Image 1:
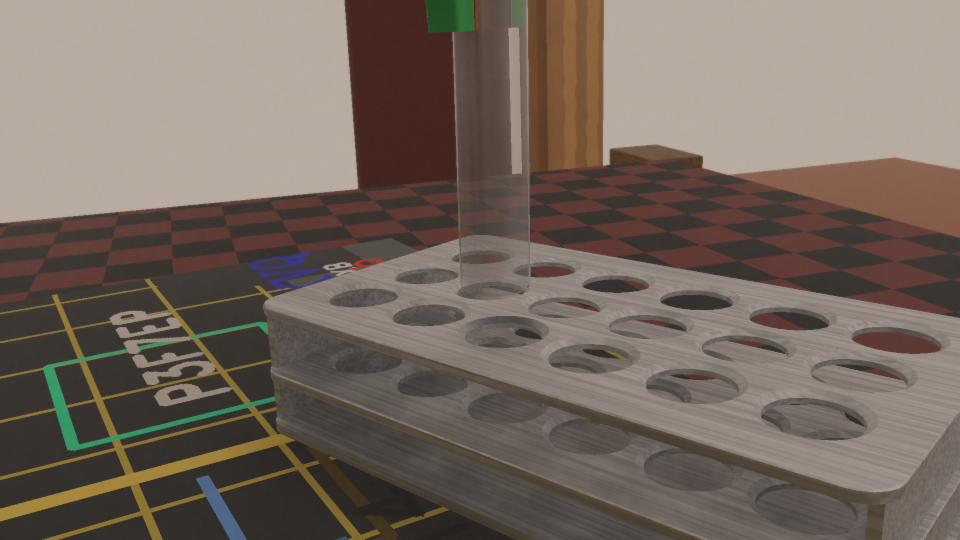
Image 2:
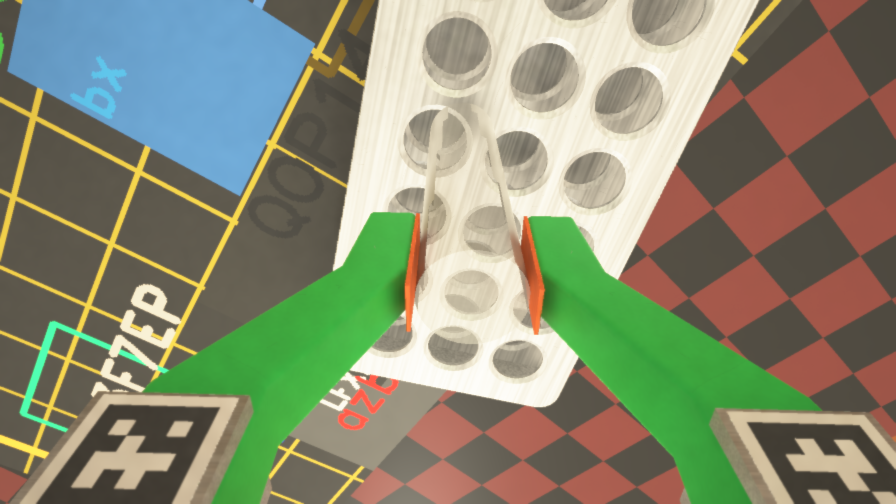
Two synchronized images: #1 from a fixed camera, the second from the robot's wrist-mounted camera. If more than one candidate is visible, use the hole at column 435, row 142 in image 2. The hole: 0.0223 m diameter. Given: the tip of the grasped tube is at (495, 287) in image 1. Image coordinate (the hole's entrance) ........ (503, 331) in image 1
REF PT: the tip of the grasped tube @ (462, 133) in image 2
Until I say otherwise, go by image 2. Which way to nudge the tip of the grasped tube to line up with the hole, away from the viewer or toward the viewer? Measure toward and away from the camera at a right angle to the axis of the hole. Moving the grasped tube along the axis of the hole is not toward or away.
Away
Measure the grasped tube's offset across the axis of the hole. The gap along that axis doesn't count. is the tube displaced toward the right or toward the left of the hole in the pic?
toward the right
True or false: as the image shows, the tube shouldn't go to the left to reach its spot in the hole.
False
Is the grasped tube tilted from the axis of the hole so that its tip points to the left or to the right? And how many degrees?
1° left
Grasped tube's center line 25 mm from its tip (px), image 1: (493, 203)
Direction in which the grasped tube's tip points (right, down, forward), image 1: [0.02, 0.96, 0.27]
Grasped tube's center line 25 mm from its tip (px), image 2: (463, 161)
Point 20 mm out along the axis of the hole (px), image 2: (432, 164)
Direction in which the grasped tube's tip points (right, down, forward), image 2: [0.00, -0.52, 0.86]
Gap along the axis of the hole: 9.7 mm
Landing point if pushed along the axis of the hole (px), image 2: (461, 124)
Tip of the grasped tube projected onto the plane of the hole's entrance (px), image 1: (496, 318)
